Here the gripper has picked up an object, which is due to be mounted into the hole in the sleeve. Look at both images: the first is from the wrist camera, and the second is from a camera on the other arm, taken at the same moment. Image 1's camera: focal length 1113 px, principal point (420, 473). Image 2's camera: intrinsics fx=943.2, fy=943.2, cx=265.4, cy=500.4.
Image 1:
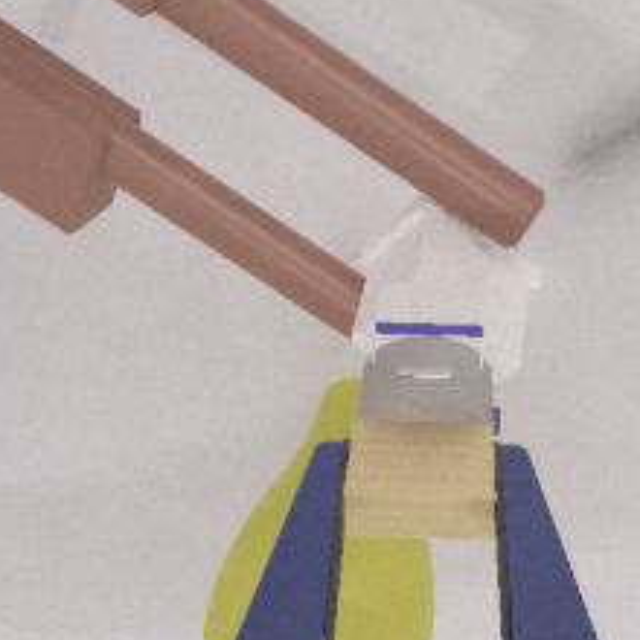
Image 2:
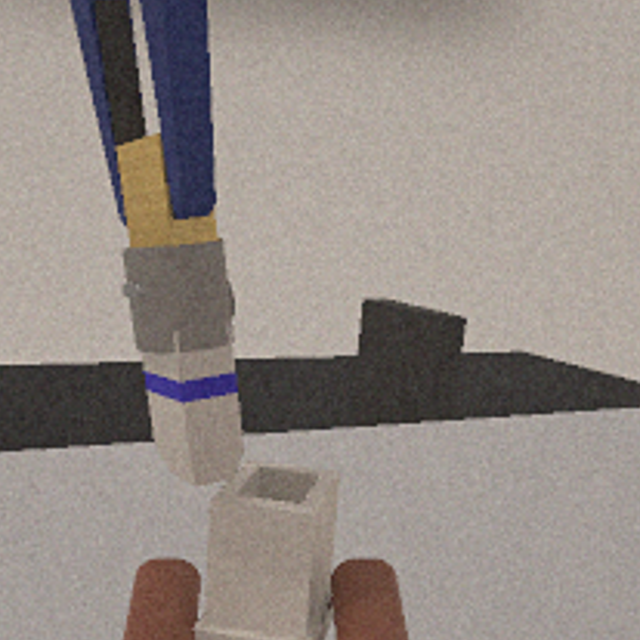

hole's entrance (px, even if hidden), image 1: (434, 357)
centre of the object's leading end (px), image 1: (431, 300)
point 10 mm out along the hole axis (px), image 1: (426, 401)
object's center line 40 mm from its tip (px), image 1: (421, 476)
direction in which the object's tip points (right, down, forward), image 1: [0.04, -0.65, 0.76]
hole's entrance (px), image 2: (278, 483)
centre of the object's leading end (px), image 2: (201, 475)
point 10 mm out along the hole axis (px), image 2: (283, 421)
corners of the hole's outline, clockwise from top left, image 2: (260, 465), (320, 473), (300, 503), (233, 494)
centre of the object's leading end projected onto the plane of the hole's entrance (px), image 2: (200, 491)
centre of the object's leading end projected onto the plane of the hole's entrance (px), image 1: (433, 290)
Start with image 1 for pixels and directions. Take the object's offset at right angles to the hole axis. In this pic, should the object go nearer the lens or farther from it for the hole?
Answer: Farther
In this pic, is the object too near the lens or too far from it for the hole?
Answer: Too near
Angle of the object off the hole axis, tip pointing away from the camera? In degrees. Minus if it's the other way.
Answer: 8
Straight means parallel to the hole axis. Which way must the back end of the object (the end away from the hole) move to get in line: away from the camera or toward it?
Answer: Away from the camera
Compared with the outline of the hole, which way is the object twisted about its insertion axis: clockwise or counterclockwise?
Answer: It's twisted counterclockwise.
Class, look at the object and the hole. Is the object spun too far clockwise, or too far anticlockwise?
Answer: anticlockwise
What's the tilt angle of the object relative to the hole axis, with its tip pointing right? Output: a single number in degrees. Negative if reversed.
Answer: -4
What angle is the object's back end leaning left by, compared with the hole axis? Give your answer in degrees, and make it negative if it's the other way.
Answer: -4
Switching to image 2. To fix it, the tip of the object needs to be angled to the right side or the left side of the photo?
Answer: It needs to be angled to the left side.
